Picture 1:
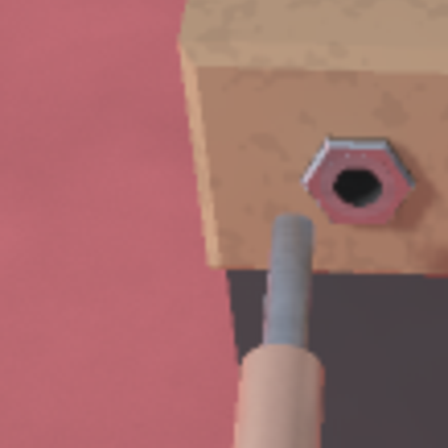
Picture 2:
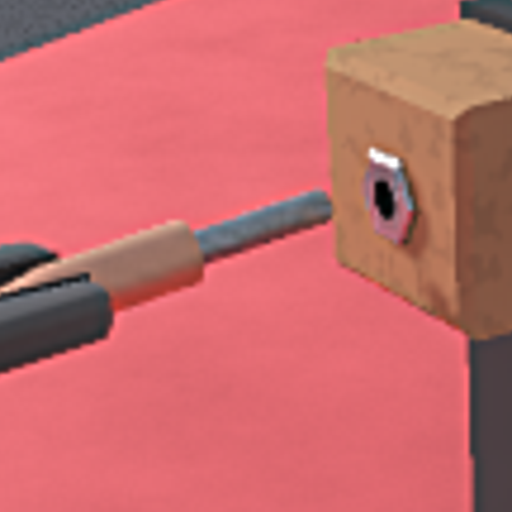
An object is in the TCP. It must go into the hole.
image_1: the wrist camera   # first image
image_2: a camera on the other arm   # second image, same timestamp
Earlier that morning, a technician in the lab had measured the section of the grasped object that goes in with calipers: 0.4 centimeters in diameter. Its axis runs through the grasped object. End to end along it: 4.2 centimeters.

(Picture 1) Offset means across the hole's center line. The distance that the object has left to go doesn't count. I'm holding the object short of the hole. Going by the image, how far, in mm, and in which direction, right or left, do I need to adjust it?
6 mm, right
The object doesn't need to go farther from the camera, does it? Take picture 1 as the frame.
No, it doesn't.
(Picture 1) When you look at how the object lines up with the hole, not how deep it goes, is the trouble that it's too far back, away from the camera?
Yes
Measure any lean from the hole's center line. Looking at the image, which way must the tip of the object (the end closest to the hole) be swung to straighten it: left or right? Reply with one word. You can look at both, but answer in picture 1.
right
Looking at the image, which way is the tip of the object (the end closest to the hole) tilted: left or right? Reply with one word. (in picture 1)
left
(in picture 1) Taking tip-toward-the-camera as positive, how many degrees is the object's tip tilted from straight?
5 degrees
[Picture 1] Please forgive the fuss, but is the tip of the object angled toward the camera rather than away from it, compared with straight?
Yes
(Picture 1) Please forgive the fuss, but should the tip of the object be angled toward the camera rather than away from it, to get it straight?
No
